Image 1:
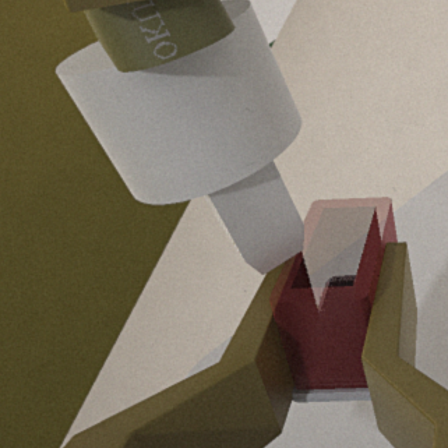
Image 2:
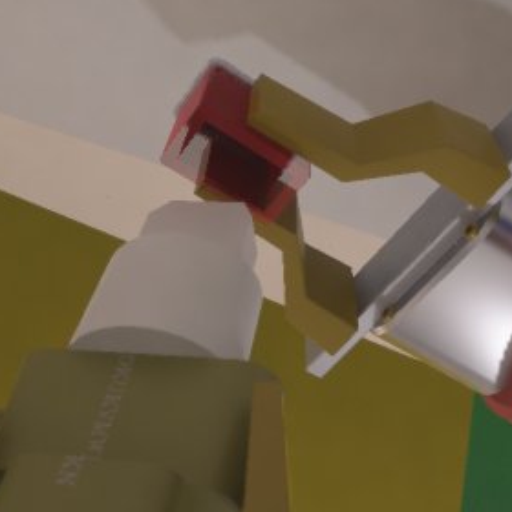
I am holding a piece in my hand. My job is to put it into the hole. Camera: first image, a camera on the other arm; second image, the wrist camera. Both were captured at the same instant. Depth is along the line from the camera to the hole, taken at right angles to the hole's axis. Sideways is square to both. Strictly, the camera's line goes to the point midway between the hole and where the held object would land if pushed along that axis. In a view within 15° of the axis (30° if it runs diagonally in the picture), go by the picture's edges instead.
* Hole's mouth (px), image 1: [336, 243]
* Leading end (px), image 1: [269, 243]
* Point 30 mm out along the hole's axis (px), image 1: [310, 119]
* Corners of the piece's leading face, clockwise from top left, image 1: [237, 238], [274, 216], [303, 249], [262, 275]
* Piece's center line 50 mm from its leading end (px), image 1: [152, 21]
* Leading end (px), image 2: [210, 215]
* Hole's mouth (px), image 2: [235, 167]
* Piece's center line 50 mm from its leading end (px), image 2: [147, 391]
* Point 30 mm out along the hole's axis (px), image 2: [221, 240]
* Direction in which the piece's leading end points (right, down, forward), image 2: [0.12, -0.59, 0.80]
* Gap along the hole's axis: 2.2 mm
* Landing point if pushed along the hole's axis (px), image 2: [211, 210]
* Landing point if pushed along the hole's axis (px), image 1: [271, 251]
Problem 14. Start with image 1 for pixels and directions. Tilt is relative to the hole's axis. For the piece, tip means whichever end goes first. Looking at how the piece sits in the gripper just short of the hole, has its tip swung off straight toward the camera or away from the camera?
Its tip has swung 5° toward the camera.
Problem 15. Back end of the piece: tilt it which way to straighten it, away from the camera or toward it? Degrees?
Toward the camera, 5°
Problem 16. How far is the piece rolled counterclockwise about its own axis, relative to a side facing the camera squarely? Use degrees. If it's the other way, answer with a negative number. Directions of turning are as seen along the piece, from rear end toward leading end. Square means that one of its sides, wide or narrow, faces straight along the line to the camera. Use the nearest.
5
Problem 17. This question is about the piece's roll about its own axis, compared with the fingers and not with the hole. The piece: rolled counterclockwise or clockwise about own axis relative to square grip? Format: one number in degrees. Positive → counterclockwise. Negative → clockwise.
1
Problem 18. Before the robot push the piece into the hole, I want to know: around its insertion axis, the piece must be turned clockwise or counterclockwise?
Clockwise
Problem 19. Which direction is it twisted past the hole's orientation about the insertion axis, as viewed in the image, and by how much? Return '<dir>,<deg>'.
counterclockwise,39
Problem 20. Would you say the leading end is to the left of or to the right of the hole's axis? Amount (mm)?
Left, 12.9 mm
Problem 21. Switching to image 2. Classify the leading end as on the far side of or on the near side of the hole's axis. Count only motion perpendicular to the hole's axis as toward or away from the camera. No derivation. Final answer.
Far side
